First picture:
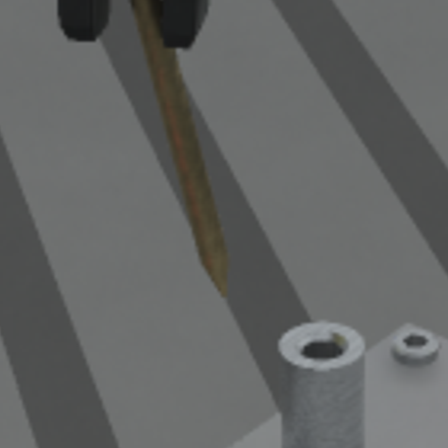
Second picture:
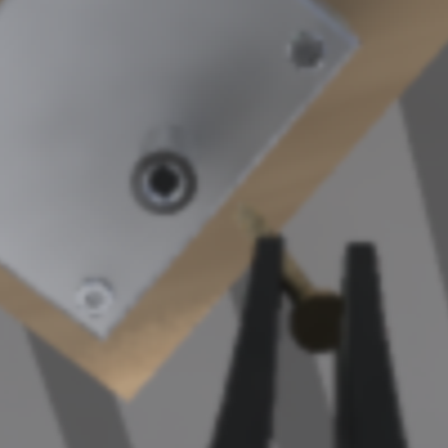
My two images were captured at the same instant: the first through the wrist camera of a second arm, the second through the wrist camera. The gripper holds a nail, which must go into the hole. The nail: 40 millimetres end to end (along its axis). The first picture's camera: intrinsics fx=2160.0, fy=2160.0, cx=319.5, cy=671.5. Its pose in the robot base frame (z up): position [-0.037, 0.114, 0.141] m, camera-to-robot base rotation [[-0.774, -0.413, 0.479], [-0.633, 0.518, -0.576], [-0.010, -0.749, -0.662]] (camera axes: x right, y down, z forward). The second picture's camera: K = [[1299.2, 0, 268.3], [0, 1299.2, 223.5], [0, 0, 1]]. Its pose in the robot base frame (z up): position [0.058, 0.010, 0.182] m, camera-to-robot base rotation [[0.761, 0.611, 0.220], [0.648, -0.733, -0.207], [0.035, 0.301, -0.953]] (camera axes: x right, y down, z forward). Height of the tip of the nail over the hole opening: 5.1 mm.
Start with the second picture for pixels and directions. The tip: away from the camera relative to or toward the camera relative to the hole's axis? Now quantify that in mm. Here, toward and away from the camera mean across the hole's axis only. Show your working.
The second picture: tip at [239, 205], hole at [163, 183]
The first picture: tip at [224, 296], hole at [321, 345]
Let g be the gap along the axis, d the offset away from the second picture's camera, and s the offset to the right in the second picture
s ≈ 9.8 mm
In the second picture it looks 1.2 mm out along the axis: 0.27 g + 0.96 d - 0.1 s = 1.2
In the first picture it looks 5.0 mm out along the axis: 0.84 g + 0.54 d + 0.03 s = 5.0
Solving: g = 5.1 mm, d = 0.8 mm
=> 0.8 mm away
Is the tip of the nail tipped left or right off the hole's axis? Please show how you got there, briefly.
Tip at [239, 205]
30 mm back along its center line: [296, 286]
If it were straight, that would be at [243, 287]
The difference has a component of 53.2 px right
At about 9.6 px/mm, that's 53.2 / 9.6 = 5.5 mm
Its tail end leans asin(5.5 / 30) = 11° that way, so its tip points left
=> Left
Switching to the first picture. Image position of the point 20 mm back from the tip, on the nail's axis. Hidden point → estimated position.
[177, 117]
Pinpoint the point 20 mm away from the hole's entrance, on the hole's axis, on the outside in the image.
[319, 168]
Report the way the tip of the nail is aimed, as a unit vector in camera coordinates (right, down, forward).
[0.20, 0.74, 0.65]
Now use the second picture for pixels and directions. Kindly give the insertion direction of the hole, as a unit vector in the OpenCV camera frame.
[-0.03, -0.30, 0.95]
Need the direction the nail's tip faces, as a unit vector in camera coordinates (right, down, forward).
[-0.22, -0.30, 0.93]
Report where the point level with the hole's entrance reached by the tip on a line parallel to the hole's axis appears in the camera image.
[239, 193]
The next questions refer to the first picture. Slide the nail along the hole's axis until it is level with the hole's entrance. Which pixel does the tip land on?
[226, 339]
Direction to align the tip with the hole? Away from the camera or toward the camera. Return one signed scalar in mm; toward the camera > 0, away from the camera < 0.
1.6
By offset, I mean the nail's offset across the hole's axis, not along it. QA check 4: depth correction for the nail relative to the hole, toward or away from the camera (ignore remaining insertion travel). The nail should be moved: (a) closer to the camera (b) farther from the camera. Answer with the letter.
a
